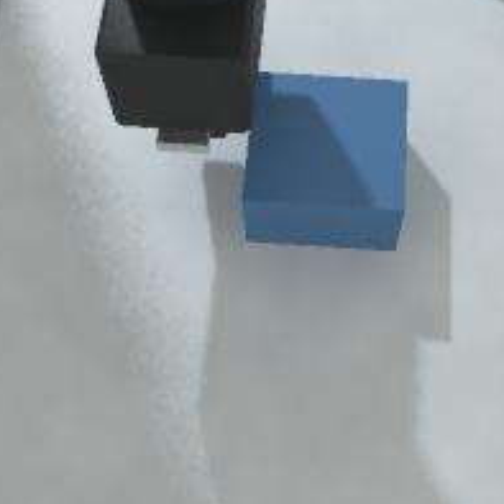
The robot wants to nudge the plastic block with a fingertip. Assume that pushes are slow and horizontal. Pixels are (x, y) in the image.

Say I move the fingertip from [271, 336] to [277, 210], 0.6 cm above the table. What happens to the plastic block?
It slides, and turns clockwise by about 15° (seen from above).

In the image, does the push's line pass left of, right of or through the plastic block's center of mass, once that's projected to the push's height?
Left of it
